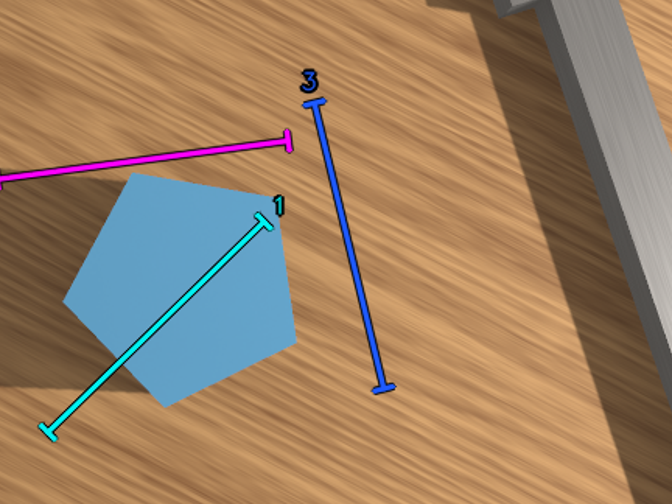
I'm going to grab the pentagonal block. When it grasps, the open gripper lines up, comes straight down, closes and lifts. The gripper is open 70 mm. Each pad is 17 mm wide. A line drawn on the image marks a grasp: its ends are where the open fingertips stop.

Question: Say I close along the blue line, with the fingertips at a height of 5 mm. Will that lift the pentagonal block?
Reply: No
